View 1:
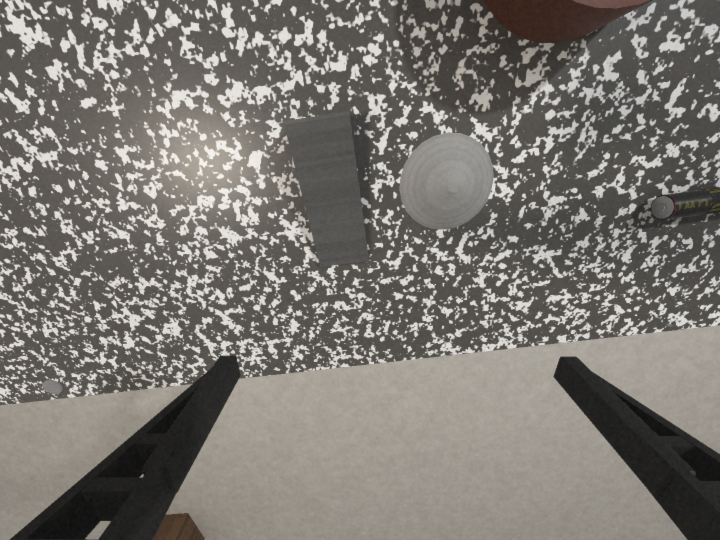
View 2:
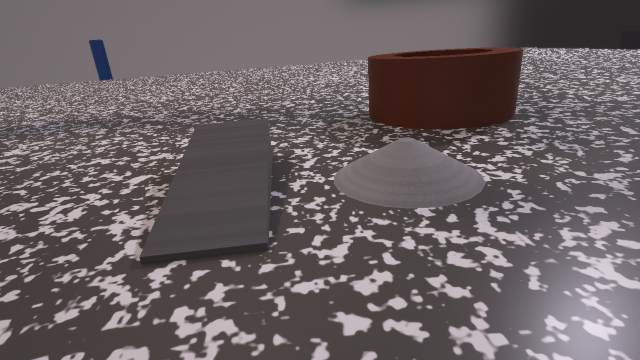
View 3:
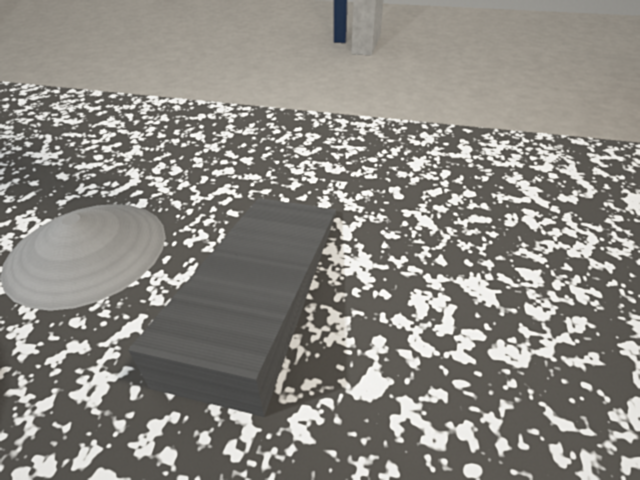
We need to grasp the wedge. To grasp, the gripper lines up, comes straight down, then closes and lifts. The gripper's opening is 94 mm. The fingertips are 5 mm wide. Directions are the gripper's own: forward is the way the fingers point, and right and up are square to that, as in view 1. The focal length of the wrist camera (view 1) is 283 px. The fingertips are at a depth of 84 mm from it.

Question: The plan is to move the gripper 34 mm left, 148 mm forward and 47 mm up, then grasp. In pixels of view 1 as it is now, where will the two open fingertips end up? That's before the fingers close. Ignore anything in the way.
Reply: [263, 168] and [395, 167]

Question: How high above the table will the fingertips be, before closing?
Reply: 7 mm

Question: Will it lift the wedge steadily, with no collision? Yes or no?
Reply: Yes
